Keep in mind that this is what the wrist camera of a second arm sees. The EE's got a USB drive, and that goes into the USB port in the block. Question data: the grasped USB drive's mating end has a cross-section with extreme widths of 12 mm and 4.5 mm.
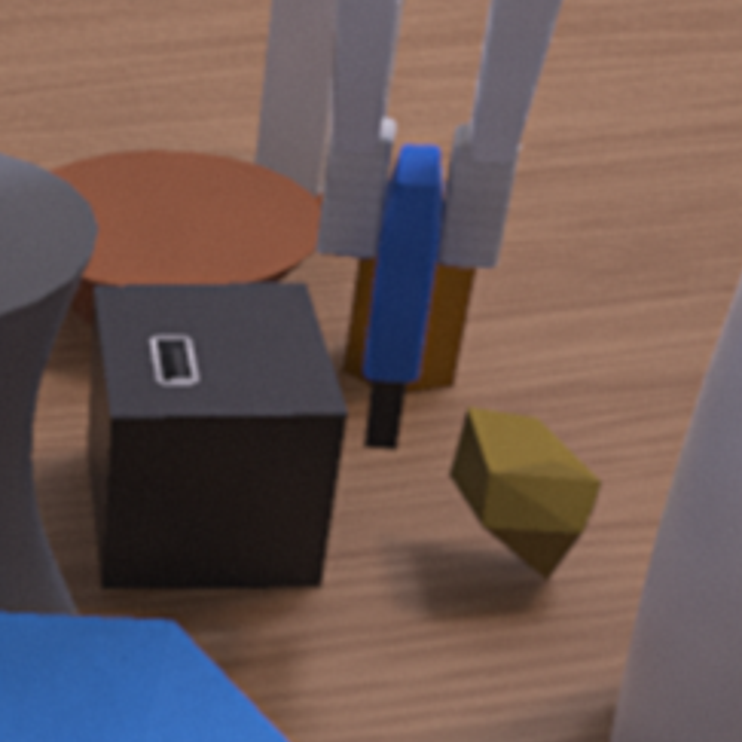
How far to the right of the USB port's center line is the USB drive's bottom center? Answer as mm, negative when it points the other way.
30.3
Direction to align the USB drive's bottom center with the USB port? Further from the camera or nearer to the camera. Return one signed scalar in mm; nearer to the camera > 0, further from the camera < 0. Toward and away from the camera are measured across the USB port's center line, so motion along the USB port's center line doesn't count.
-16.8
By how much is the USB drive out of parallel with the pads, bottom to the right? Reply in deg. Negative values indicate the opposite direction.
1
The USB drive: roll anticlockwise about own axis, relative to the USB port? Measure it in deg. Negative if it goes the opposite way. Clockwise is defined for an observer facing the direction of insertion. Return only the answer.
-14
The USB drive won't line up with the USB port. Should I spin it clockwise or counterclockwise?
Spin it 14° counterclockwise.
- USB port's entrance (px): [174, 359]
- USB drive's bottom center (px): [382, 426]
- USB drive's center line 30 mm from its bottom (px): [410, 226]
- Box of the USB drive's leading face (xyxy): [363, 402, 401, 451]
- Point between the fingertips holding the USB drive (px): [406, 251]
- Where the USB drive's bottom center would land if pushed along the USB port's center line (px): [380, 439]
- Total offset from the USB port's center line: 34.6 mm
